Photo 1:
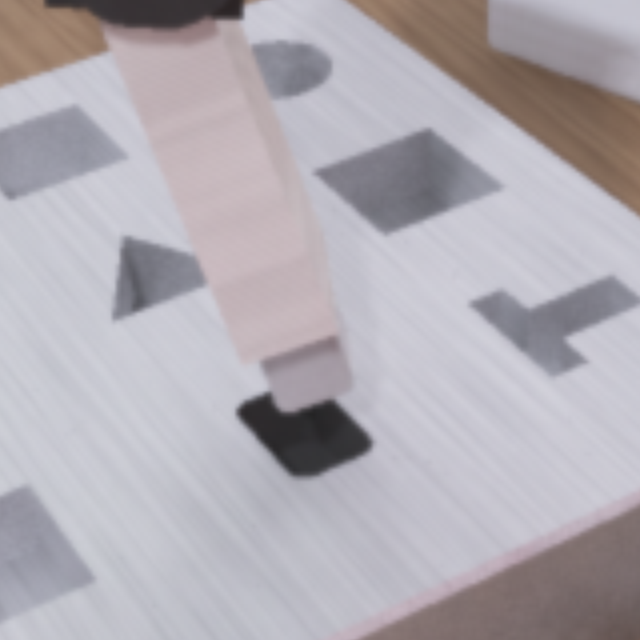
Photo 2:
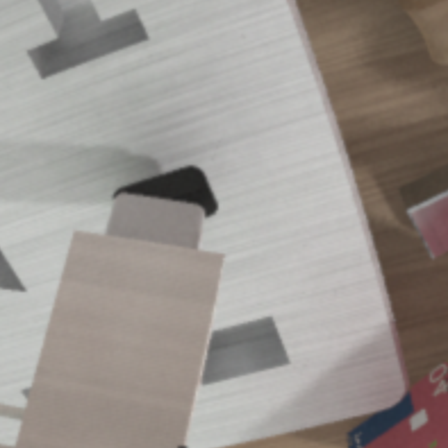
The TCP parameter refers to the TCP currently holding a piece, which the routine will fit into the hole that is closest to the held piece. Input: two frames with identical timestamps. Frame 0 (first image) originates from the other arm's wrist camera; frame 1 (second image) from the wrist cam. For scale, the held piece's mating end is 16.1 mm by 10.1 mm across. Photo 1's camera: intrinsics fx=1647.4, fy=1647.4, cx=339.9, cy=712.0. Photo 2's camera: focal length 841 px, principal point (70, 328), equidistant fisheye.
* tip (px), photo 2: (159, 216)
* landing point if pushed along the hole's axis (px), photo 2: (160, 192)
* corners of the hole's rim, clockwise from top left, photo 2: (107, 191), (199, 161), (222, 213), (133, 240)
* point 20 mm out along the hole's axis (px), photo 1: (290, 294)
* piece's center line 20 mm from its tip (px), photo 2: (137, 307)

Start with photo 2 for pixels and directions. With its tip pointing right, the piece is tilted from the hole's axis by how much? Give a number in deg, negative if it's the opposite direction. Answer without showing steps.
+8

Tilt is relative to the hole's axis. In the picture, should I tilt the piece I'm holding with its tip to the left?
Yes

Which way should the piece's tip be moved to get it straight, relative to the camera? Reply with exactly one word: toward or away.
away

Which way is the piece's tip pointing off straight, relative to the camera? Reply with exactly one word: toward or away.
toward
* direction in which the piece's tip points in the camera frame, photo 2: [0.24, -0.83, 0.51]
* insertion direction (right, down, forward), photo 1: [0.06, 0.65, 0.76]
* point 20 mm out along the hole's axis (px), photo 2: (162, 268)
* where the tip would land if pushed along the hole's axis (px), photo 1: (319, 420)
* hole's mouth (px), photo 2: (165, 202)

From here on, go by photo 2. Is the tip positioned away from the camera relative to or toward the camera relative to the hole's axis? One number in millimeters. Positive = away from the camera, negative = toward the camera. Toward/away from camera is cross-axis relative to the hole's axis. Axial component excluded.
-2
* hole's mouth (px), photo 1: (303, 427)
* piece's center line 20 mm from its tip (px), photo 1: (257, 229)

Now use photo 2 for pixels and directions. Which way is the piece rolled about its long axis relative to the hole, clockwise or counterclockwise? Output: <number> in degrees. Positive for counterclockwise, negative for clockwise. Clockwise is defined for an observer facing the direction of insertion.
-25

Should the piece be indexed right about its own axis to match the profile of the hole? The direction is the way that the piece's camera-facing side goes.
no
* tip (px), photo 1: (314, 371)

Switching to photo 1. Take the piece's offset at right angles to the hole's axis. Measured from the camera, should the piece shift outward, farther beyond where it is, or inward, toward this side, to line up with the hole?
Inward

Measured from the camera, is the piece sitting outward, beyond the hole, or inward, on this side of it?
Outward

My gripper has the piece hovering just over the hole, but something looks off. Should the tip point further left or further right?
Further left.
